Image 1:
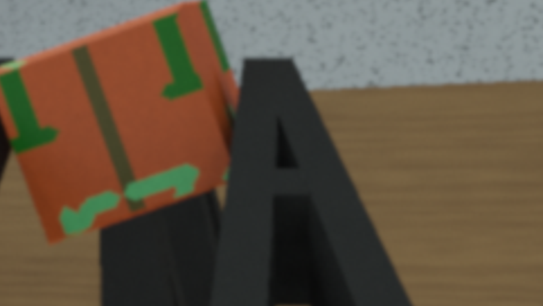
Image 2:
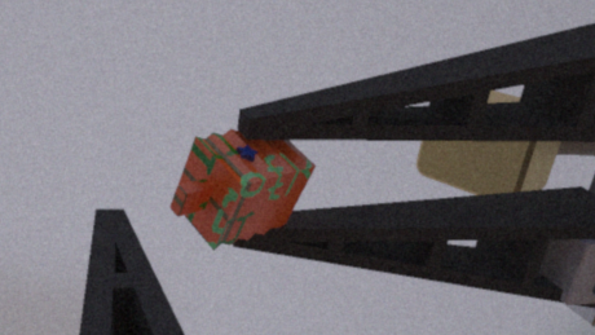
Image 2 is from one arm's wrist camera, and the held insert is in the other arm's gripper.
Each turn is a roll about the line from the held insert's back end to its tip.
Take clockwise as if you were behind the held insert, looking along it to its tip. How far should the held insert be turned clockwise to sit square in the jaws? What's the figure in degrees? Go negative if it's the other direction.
19
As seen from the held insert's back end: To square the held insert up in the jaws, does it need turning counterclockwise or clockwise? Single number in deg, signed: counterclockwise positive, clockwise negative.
-19
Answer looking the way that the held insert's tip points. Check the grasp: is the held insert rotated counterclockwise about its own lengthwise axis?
Yes
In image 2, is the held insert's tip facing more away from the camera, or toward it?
Toward
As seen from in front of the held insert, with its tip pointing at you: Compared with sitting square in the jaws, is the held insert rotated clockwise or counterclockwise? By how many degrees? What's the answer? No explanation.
Clockwise, 19°
